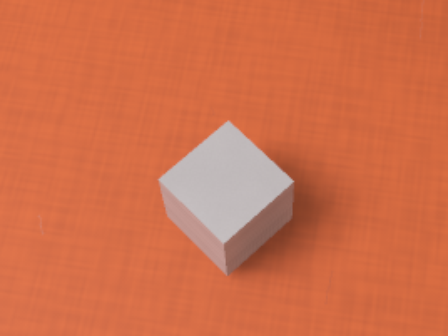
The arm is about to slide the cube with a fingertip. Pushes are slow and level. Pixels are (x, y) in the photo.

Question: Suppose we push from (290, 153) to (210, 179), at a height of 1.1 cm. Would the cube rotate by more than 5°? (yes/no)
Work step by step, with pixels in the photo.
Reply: In the photo, it goes mostly left.
The center of mass is at (227, 199). Projected to the push's height, it's at (228, 205).
The push's line passes above the center of mass.
Pushing left, above the center of mass, turns it counterclockwise.
Answer: yes
